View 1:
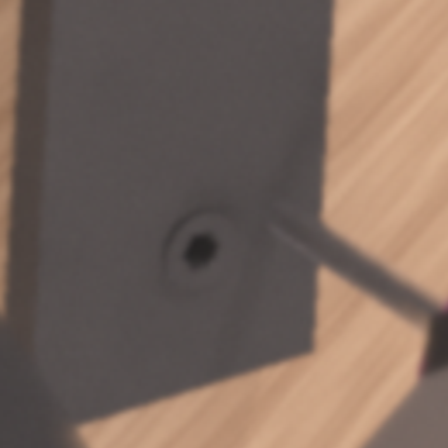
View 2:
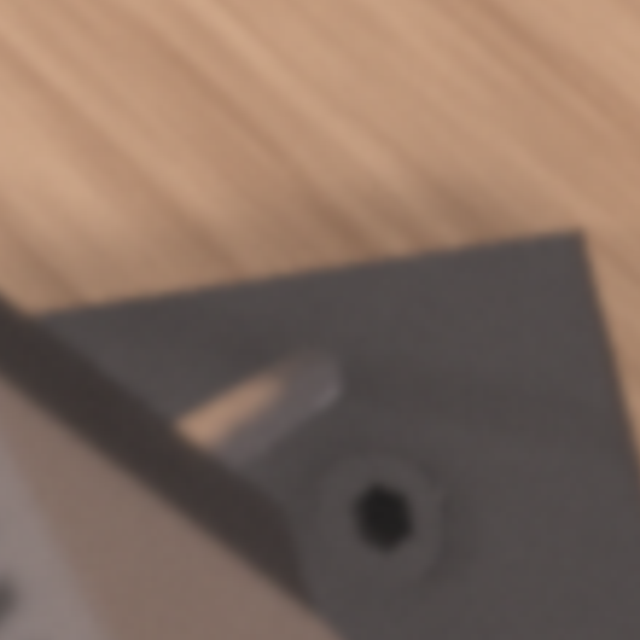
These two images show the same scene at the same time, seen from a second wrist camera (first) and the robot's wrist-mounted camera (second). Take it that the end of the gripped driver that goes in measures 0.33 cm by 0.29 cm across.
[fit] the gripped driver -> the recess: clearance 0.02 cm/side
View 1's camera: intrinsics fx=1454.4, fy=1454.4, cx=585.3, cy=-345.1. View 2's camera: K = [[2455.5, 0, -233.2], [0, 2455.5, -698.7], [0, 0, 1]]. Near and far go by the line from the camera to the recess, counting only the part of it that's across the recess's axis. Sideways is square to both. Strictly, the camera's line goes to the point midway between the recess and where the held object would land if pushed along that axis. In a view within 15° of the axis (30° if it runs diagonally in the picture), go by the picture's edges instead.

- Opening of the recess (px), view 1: [202, 250]
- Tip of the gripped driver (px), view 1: [279, 214]
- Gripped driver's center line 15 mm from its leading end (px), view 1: [345, 257]
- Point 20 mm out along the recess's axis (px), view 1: [306, 337]
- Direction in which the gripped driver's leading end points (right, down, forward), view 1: [-0.57, 0.05, 0.82]
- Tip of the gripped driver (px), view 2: [317, 374]
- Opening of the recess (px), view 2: [381, 517]
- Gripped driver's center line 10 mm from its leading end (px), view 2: [267, 406]
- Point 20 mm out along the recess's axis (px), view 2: [313, 559]
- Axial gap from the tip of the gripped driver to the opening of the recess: 0.0004 m
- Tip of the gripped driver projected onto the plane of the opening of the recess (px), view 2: [318, 374]
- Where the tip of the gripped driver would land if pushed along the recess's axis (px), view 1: [278, 213]
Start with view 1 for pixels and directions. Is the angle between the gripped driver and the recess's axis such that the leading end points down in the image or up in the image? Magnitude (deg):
1 deg down
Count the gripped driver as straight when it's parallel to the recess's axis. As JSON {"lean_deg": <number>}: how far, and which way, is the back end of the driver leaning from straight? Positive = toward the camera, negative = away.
{"lean_deg": 9}
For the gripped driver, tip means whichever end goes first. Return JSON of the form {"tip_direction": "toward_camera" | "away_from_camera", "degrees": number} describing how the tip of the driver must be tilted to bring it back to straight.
{"tip_direction": "toward_camera", "degrees": 9}
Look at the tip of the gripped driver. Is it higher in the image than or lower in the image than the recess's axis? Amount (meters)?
0.0068 m higher
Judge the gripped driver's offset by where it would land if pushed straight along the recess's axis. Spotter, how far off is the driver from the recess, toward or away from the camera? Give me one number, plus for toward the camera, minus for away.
-4.6 mm
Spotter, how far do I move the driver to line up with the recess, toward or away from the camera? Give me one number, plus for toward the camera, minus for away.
+4.6 mm
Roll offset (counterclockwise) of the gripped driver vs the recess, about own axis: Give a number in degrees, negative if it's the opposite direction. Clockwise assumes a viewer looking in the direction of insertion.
9
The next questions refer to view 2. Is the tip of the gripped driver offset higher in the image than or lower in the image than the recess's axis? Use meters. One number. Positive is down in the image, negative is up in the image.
-0.0076
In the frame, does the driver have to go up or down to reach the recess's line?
It has to go down in the frame.
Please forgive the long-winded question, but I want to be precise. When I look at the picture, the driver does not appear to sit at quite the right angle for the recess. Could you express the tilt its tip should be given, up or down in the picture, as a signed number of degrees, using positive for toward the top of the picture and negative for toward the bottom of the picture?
-7°
